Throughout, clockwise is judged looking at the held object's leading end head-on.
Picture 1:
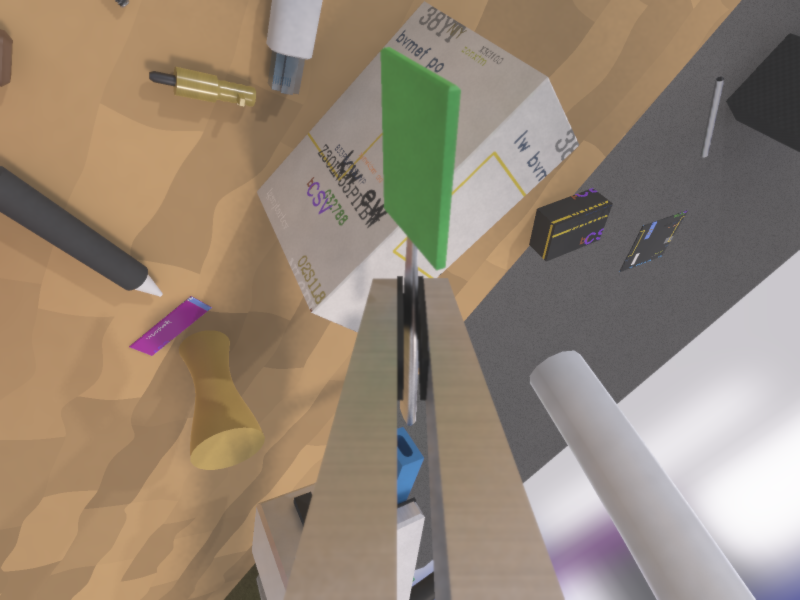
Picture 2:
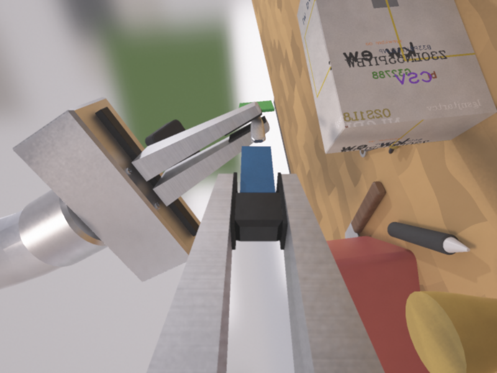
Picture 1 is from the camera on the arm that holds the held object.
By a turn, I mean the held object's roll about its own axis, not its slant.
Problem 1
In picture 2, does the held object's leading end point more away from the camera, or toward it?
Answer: Toward
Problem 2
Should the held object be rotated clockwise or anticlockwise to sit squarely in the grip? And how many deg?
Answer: 24 degrees anticlockwise
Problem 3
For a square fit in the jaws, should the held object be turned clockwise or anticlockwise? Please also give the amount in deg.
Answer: 24 degrees anticlockwise
